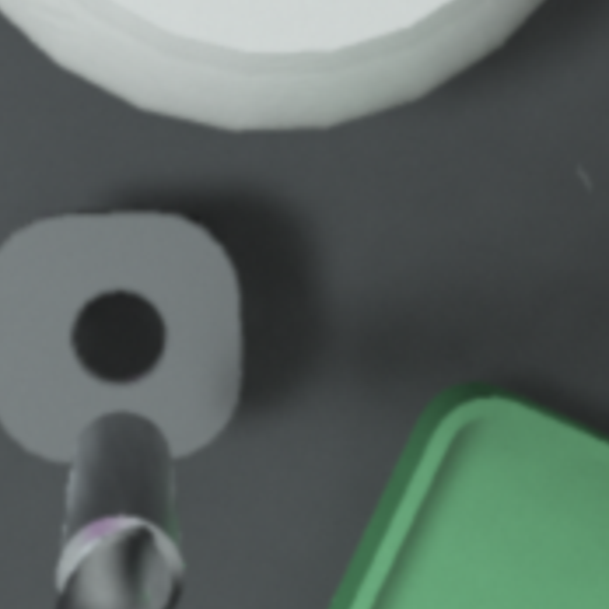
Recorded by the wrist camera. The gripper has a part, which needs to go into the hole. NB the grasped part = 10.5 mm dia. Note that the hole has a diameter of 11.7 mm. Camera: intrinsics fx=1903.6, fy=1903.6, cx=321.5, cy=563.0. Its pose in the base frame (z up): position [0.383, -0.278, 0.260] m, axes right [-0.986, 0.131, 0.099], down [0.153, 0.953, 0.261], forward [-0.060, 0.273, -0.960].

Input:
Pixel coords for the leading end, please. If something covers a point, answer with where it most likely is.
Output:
[122, 457]
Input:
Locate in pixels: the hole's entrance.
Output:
[120, 337]
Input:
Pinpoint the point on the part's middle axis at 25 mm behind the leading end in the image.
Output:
[121, 512]
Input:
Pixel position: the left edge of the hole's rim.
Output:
[73, 338]
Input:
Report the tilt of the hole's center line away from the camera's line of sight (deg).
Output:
8
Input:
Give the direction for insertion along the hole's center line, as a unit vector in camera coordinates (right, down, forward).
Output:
[-0.10, -0.26, 0.96]
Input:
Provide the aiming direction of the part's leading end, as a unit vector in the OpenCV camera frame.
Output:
[-0.10, -0.26, 0.96]
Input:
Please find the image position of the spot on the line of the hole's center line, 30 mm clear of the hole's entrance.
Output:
[119, 377]
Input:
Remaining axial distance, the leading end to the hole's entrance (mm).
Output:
Unclear from nearly end-on: probably 22 to 47 mm. A side view would settle it.
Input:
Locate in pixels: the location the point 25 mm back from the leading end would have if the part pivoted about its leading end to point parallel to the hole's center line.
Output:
[121, 512]
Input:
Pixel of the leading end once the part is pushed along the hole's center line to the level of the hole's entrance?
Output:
[122, 395]
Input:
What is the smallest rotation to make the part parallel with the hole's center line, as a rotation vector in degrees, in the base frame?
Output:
[0, 0, 0]
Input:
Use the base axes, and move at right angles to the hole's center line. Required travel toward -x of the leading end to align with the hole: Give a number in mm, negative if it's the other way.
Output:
0.9
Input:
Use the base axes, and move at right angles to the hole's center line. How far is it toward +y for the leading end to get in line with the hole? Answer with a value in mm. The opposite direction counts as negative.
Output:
-7.3
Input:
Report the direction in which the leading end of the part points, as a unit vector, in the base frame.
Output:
[0.00, 0.00, -1.00]
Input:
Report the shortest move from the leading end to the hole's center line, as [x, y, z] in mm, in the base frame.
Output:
[-0.9, -7.3, 0.0]
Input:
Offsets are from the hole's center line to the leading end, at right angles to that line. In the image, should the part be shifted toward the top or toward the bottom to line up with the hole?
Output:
Toward the top
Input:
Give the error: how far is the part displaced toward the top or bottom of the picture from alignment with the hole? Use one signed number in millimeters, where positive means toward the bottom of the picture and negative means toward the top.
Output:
+7.3 mm
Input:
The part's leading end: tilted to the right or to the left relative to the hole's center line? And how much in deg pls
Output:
0 degrees
